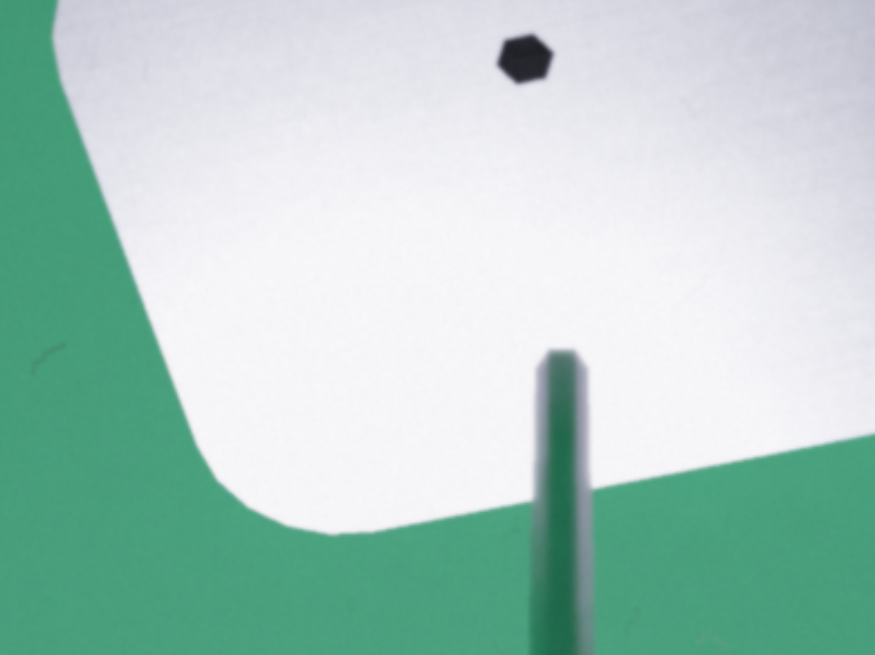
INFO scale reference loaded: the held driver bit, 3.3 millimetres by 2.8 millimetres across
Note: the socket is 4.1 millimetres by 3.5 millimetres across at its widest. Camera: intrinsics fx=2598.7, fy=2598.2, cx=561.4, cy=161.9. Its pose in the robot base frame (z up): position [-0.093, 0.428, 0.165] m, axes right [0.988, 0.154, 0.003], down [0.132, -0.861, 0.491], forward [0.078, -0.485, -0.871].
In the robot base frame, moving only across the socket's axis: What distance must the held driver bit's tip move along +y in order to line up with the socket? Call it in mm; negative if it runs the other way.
3.5
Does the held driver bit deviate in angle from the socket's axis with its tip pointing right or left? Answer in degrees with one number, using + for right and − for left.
0
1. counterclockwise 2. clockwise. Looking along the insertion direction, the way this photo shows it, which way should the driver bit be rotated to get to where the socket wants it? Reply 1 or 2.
1
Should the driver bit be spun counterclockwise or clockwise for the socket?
Counterclockwise
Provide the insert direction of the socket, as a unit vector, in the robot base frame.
[0.00, 0.00, -1.00]
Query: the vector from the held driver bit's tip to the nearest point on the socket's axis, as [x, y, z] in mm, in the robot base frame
[-3.0, 3.5, 0.0]
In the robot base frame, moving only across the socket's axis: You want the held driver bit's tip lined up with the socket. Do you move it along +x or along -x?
-x
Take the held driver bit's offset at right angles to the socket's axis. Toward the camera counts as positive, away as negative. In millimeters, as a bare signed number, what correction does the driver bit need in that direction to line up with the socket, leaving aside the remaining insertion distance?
3.9
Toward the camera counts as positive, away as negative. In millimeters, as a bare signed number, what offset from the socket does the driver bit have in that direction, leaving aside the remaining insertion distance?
-3.9
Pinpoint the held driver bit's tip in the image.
(561, 366)
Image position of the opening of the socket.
(525, 59)
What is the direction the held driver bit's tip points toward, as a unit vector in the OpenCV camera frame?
[0.00, -0.50, 0.87]
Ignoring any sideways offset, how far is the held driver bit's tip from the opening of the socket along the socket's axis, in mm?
31.7 mm
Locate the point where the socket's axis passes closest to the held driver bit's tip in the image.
(520, 309)
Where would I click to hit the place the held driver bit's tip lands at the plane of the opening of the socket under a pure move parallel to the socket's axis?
(560, 110)
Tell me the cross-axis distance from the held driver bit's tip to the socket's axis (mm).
4.6 mm
